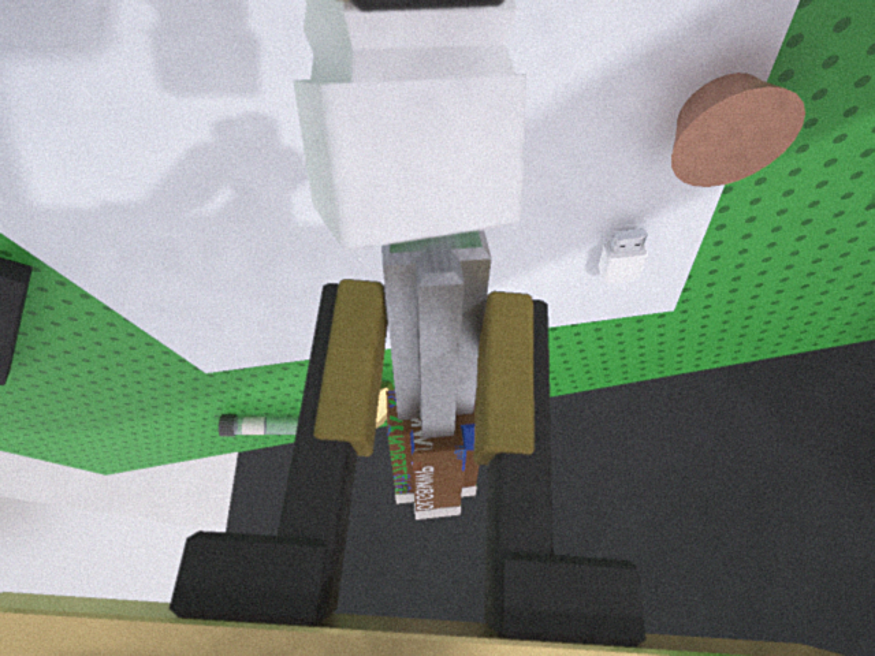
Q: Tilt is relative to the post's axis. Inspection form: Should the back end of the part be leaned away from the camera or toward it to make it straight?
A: The back end should be leaned 21.7° toward the camera.
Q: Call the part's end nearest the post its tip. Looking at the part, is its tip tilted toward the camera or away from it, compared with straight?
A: toward
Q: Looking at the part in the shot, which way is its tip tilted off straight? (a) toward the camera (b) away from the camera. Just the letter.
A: a
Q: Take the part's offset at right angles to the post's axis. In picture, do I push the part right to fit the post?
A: Yes
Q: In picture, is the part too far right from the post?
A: No
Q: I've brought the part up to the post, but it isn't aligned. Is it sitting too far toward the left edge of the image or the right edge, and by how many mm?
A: The left edge, 4 mm
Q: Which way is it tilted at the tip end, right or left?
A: right
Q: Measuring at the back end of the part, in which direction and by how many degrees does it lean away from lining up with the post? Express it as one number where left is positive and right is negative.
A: +2.2°
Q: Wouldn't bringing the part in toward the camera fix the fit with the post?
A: No
